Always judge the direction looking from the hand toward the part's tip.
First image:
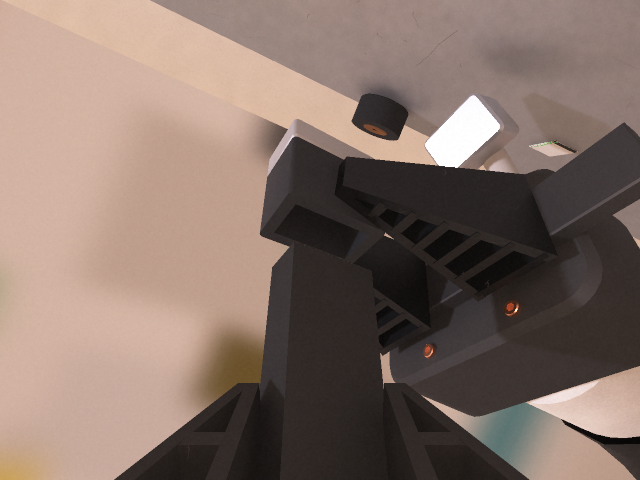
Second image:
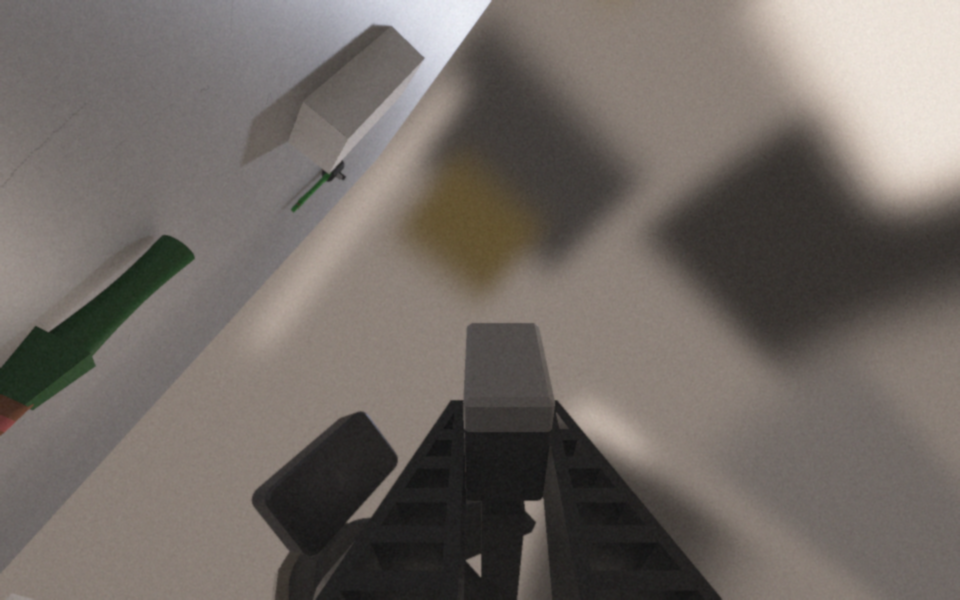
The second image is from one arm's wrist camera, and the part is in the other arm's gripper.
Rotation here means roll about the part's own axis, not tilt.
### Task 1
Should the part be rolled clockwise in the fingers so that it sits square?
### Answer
no
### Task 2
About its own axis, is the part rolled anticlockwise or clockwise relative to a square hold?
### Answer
clockwise
